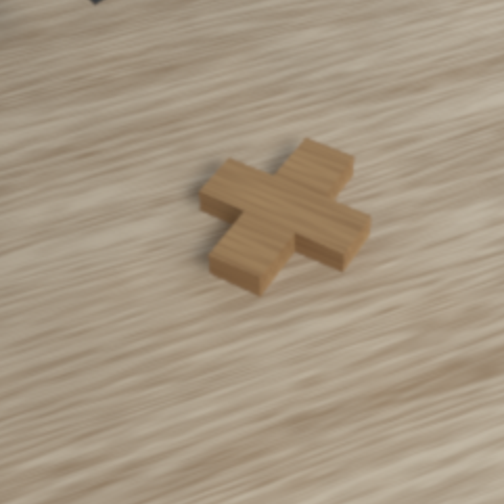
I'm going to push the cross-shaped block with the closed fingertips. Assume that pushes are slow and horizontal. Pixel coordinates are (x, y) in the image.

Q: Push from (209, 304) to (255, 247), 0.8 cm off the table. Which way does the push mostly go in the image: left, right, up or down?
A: up

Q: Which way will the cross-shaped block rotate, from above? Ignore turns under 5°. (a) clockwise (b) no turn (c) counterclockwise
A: b
